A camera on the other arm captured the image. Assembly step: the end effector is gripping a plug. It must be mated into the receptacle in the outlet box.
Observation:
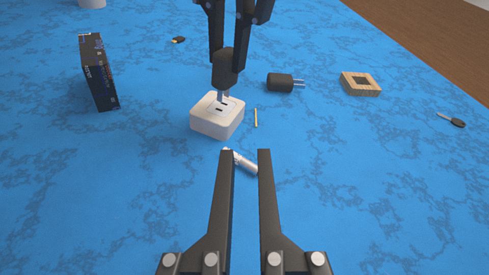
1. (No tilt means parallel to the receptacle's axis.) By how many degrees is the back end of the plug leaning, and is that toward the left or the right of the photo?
2°, toward the right.
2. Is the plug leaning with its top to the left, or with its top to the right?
Top to the right
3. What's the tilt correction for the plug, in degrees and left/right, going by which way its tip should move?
2° right
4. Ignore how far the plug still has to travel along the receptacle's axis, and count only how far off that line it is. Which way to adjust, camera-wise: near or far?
Far.
